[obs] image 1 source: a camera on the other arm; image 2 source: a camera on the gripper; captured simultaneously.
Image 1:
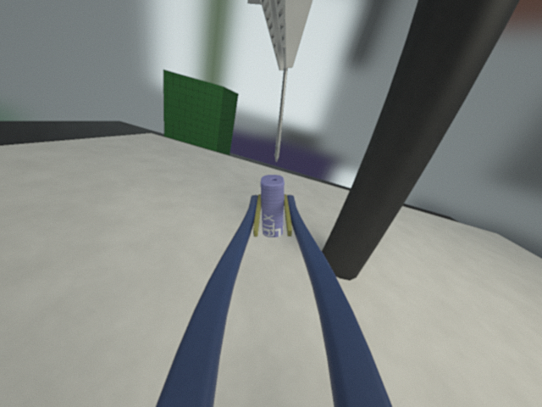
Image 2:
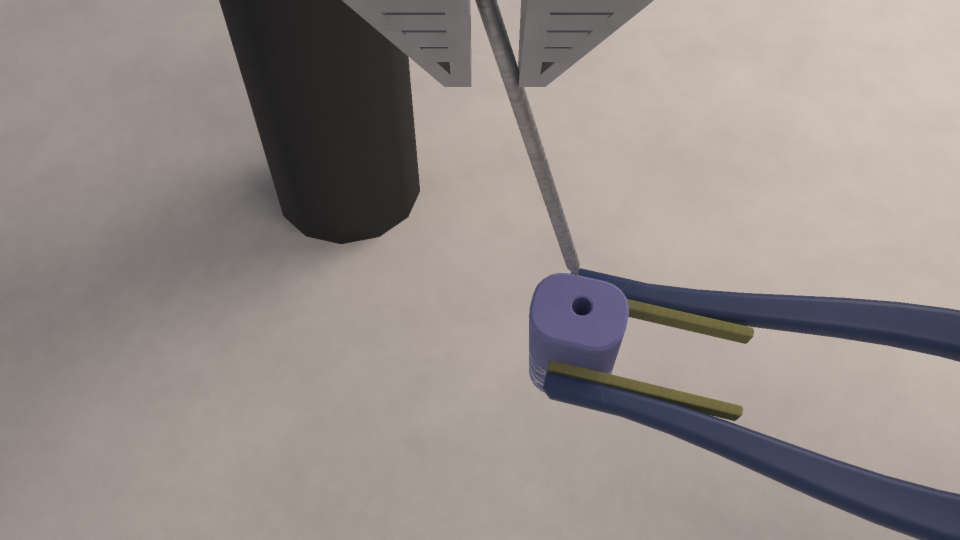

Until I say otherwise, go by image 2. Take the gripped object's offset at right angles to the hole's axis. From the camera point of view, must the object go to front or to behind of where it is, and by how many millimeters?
To front, 2 mm
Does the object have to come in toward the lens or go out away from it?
in
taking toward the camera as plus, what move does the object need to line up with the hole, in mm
+2 mm
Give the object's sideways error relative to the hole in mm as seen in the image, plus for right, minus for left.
-2 mm
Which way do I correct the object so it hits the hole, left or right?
right
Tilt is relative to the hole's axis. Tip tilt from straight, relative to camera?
7.2° toward the camera.
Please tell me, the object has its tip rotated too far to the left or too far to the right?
Too far to the right.
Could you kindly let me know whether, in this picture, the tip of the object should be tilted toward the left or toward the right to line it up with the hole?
The tip should be tilted toward the left.
